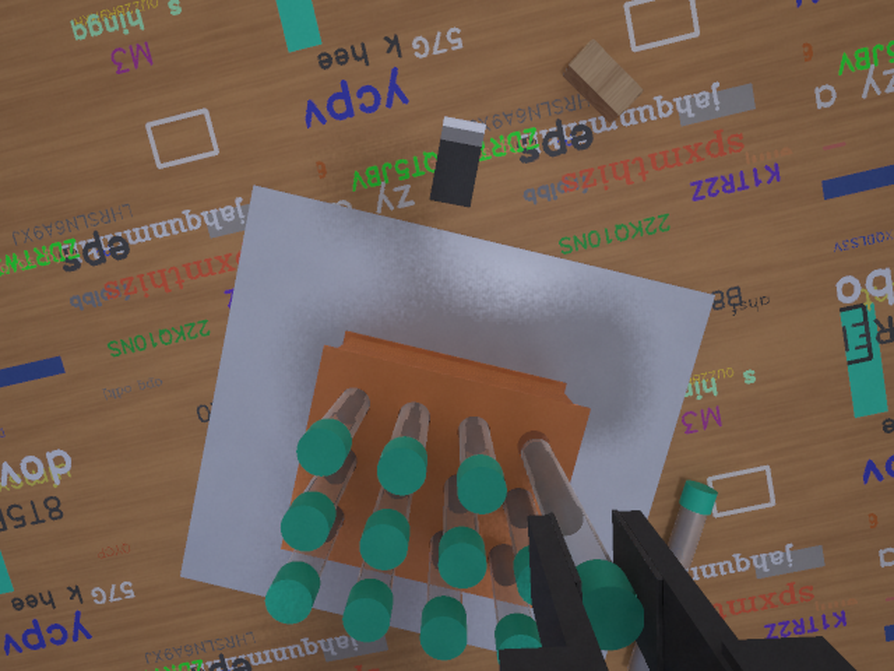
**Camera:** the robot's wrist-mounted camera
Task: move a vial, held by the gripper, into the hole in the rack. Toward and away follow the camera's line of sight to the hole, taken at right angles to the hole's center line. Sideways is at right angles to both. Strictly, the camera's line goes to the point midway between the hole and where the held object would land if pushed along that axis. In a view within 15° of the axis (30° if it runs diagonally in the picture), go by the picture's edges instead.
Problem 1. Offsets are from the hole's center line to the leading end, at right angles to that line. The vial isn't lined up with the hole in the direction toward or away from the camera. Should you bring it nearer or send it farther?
Nearer
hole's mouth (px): (533, 446)
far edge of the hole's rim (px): (540, 460)
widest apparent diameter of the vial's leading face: 28 px
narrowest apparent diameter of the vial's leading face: 27 px
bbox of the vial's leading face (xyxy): [522, 439, 550, 466]
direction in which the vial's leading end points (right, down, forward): [0.03, -0.13, 0.99]
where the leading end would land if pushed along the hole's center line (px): (535, 450)
